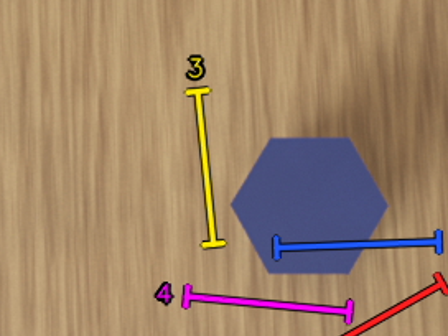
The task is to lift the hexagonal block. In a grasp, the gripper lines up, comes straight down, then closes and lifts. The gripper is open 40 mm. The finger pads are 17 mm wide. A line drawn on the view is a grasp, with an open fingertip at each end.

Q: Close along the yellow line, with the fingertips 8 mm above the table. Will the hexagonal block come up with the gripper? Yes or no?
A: No
